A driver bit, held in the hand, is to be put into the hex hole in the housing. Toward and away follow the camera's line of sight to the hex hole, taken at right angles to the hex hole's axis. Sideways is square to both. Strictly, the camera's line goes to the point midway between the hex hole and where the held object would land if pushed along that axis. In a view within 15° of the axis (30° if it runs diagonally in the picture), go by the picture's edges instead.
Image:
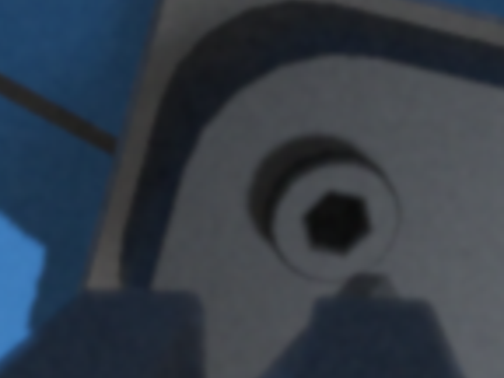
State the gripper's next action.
Swing the driver bit's back end 15 degrees right and 24 degrees to the far side, pivoting on its tip. Twist it 17 degrees clockwise, as seen from its back end. Shift the driver bit 0.6 mm right. Then guide it straight in.
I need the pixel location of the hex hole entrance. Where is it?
(336,223)
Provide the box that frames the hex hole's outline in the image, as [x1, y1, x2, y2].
[305, 194, 367, 252]
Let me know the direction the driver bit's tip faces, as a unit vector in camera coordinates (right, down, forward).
[0.10, -0.24, 0.96]
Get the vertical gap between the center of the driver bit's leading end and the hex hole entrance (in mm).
12.1
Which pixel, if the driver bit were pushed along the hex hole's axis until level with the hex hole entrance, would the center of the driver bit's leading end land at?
(333,231)
